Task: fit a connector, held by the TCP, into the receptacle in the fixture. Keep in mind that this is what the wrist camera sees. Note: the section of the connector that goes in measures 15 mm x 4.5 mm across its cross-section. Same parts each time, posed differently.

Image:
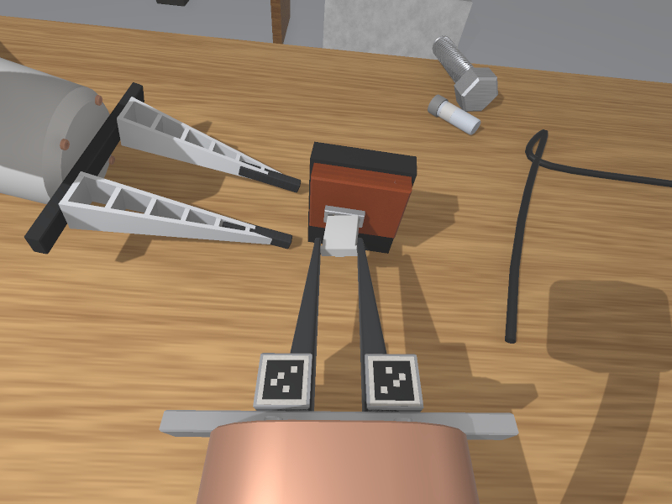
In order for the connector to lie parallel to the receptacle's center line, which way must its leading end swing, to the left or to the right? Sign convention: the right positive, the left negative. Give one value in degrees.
0.0
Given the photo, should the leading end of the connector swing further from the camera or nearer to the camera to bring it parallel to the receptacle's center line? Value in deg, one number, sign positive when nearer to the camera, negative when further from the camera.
0.0
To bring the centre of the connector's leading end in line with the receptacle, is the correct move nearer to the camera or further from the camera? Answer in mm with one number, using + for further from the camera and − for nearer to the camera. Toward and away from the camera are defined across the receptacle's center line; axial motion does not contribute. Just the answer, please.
2
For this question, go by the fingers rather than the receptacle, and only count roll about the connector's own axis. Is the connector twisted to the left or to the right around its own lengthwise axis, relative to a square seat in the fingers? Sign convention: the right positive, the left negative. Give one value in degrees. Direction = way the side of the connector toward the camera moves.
-9.0
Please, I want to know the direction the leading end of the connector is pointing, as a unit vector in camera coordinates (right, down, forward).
[0.12, -0.80, 0.59]

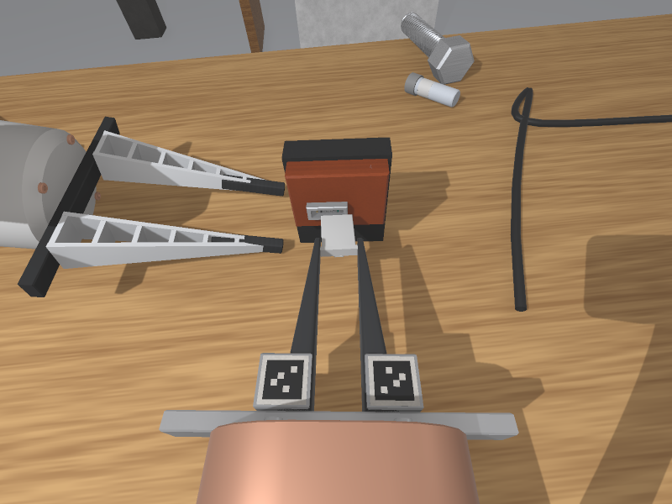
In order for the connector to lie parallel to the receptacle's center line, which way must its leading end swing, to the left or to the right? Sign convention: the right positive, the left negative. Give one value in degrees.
3.7
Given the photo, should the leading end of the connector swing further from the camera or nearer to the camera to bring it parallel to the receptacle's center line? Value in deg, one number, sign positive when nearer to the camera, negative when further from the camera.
0.0
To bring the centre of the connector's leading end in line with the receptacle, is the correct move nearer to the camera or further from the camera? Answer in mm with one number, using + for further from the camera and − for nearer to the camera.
-2
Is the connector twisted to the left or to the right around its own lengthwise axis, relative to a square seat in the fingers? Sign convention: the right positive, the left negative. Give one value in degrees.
0.0
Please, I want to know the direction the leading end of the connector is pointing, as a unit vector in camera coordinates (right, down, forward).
[-0.06, -0.81, 0.59]

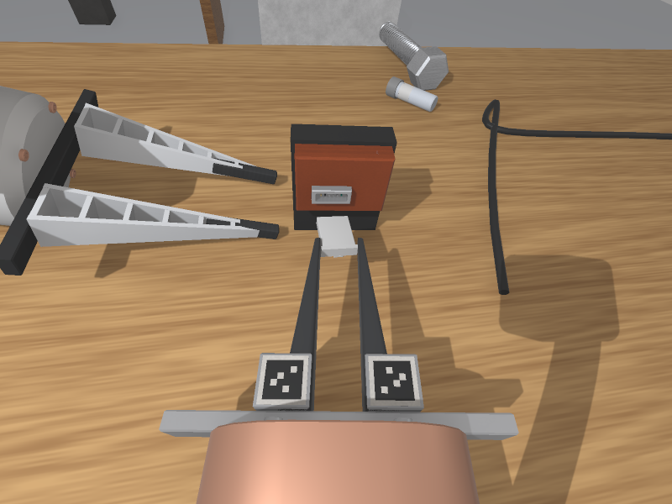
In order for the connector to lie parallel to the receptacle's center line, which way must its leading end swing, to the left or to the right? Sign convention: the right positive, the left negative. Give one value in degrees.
6.5
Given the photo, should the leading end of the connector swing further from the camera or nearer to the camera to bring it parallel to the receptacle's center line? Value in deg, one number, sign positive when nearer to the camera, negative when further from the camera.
1.6
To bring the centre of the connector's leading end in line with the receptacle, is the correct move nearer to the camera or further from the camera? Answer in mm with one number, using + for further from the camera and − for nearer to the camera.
-5
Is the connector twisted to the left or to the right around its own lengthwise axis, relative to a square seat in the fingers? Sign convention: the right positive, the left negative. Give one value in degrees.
7.0
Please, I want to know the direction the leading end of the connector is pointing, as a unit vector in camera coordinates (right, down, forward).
[-0.17, -0.76, 0.62]

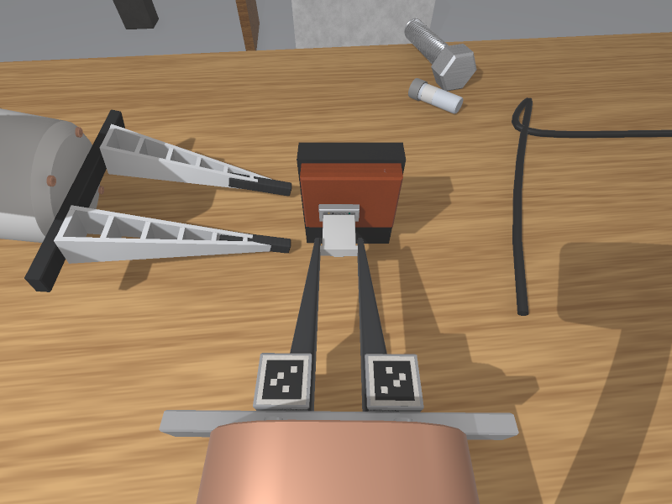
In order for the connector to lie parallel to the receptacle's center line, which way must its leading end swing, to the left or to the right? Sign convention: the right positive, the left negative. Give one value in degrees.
0.0
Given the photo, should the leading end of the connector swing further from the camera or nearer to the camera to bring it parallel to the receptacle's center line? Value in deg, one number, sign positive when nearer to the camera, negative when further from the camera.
0.0
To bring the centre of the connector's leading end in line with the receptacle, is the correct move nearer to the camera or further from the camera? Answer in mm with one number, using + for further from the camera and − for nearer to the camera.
0
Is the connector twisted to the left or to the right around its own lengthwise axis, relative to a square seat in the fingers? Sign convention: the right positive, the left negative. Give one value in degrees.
0.0
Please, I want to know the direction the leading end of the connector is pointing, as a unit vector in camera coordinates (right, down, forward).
[0.01, -0.81, 0.59]

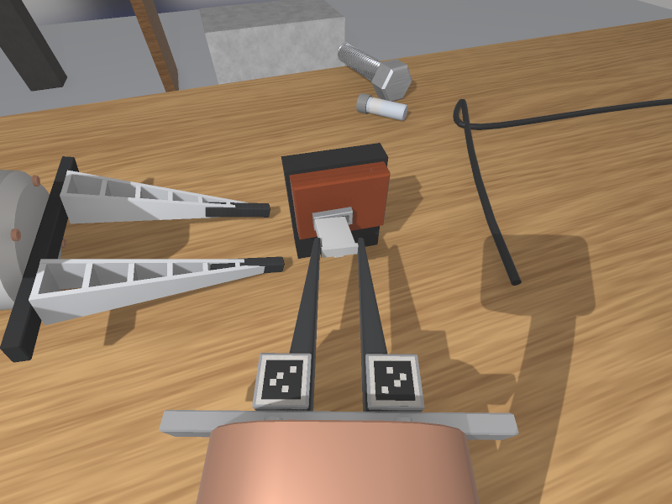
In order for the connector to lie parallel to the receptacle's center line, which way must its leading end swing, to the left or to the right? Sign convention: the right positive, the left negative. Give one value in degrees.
0.9
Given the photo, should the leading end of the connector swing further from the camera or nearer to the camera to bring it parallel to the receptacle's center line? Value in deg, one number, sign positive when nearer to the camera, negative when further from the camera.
0.7
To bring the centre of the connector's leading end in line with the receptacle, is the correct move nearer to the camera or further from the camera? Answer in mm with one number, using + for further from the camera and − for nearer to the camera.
1
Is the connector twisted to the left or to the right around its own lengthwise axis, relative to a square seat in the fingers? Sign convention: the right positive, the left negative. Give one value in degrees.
6.0
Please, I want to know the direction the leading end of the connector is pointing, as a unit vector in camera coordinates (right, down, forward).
[-0.23, -0.73, 0.65]

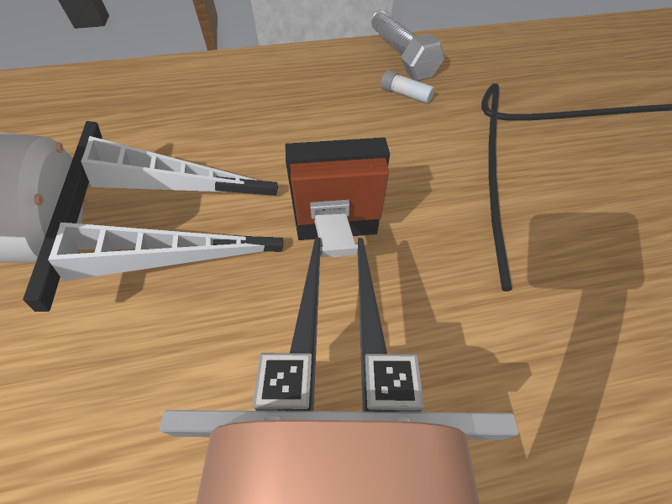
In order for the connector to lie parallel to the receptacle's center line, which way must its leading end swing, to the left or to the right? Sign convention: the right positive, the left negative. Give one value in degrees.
6.9
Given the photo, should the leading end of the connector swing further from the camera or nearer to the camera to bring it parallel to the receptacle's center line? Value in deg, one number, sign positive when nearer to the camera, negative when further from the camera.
-2.1
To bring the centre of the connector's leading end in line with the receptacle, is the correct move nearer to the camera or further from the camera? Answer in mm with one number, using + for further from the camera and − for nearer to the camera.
5
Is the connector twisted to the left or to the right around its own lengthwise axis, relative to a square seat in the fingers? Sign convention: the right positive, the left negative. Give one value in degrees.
10.8
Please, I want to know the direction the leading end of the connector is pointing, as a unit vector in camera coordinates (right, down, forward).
[-0.22, -0.82, 0.53]

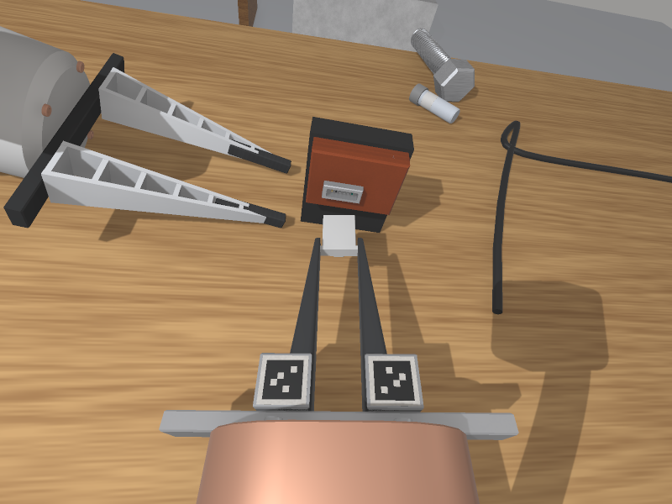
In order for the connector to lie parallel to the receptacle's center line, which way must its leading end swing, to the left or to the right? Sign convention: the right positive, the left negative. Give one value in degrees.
2.6
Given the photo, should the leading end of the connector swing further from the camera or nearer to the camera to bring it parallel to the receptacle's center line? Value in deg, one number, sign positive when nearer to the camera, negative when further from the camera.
-0.5
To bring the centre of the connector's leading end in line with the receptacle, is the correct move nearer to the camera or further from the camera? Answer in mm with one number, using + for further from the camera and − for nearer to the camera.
-4
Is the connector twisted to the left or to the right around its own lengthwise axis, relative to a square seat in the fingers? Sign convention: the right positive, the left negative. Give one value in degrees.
0.0
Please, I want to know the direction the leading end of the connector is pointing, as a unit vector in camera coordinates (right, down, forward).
[0.01, -0.81, 0.59]

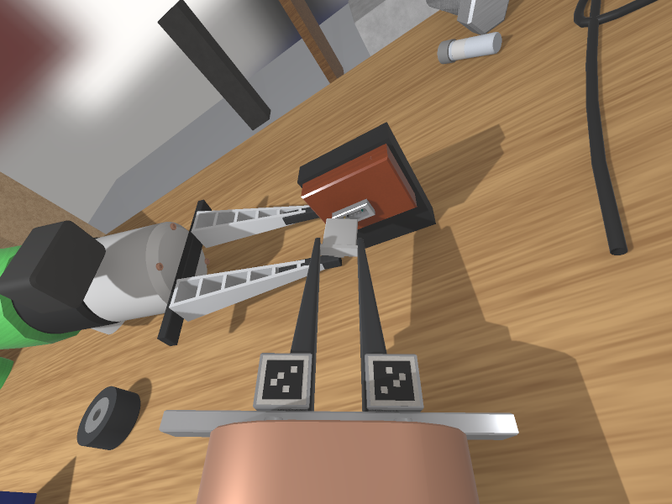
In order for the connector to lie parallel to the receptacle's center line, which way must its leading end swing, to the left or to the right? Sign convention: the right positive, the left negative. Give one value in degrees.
-3.0
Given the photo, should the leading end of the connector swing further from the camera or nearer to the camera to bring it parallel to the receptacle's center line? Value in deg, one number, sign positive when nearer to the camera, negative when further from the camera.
6.6
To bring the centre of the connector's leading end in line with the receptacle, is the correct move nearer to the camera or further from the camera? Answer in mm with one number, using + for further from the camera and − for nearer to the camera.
-1
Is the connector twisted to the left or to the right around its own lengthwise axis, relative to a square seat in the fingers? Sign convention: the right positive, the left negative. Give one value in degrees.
-1.5
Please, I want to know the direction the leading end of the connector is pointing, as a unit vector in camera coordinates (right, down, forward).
[0.09, -0.70, 0.71]
